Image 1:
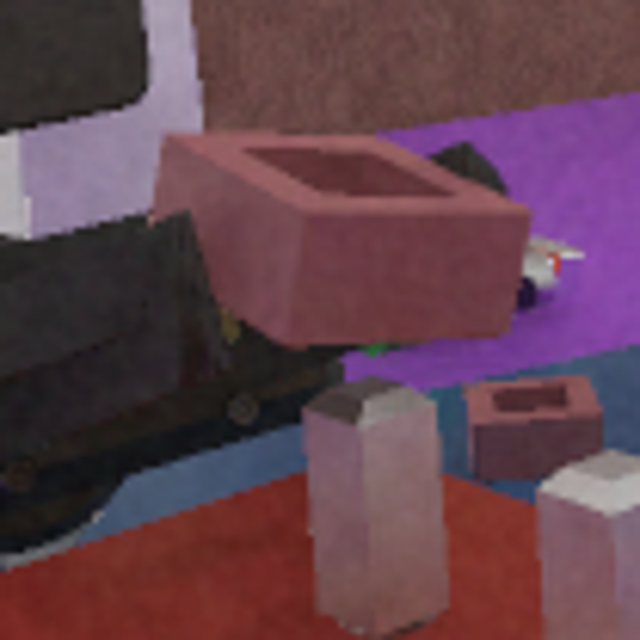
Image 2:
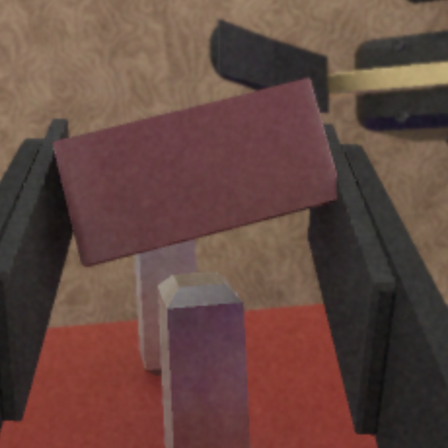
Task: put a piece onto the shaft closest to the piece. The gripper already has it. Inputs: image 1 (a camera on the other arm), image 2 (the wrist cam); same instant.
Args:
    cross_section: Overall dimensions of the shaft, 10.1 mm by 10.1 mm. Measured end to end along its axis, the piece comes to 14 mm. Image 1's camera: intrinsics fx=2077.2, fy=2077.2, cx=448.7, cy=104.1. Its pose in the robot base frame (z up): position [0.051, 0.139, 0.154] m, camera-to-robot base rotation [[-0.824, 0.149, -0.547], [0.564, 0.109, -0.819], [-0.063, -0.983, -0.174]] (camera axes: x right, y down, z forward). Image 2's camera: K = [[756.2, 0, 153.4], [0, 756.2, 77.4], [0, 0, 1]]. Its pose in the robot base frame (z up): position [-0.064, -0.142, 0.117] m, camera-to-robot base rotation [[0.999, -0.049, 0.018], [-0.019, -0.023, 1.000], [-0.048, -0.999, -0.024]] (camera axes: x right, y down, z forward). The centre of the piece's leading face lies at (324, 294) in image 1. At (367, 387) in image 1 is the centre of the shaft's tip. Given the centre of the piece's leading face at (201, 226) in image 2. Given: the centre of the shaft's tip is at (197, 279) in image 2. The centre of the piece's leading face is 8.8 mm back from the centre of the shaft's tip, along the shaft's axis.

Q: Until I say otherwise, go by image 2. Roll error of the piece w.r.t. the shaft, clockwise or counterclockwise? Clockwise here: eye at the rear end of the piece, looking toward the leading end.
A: clockwise
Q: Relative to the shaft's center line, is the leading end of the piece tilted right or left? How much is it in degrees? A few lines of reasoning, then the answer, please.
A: Leading end at (201, 226)
10 mm back along its center line: (181, 148)
If it were straight, that would be at (197, 147)
The difference has a component of 16.3 px left
At about 7.91 px/mm, that's 16.3 / 7.91 = 2.1 mm
Its rear end leans asin(2.1 / 10) = 12° that way, so its leading end points right
So: right, 12°
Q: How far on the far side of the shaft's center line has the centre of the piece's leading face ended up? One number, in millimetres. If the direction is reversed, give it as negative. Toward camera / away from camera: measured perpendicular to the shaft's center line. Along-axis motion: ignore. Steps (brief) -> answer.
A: Image 2: leading end at (201, 226), shaft at (197, 279)
Image 1: leading end at (324, 294), shaft at (367, 387)
Let g be the gap along the axis, d the offset away from image 2's camera, and s the offset to the right in image 2
s ≈ 0.8 mm
In image 2 it looks 6.4 mm out along the axis: 0.96 g + 0.28 d = 6.4
In image 1 it looks 10.2 mm out along the axis: 0.95 g - 0.27 d - 0.14 s = 10.2
Solving: g = 8.8 mm, d = -7.3 mm
So: -7.3
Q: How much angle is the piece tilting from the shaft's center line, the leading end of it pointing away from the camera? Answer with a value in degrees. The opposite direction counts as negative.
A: -8
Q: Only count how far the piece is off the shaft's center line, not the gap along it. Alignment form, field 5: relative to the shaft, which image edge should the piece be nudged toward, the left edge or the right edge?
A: Left edge
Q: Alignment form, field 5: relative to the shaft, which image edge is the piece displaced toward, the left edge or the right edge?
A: Right edge
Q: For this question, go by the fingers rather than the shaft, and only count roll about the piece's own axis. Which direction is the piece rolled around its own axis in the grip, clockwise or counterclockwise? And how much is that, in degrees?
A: counterclockwise, 5°
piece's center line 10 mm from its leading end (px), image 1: (340, 205)
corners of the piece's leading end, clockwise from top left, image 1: (137, 253), (358, 249), (514, 337), (283, 348)
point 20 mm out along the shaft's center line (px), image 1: (354, 201)
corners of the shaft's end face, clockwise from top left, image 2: (172, 274), (215, 271), (224, 283), (179, 287)
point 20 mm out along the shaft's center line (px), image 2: (191, 131)
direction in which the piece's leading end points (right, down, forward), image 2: [0.25, 0.96, -0.12]
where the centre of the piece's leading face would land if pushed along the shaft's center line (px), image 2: (204, 295)
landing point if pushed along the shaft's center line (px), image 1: (330, 373)
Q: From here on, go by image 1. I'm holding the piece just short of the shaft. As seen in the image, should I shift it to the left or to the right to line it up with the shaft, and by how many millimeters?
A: To the right, 3.9 mm
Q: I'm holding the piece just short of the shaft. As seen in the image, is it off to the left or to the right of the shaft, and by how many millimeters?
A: To the left, 3.9 mm
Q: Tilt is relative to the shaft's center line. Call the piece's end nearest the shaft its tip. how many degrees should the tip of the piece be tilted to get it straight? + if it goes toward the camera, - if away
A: +2°
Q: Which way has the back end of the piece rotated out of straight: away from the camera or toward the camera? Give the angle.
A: Toward the camera, 2°
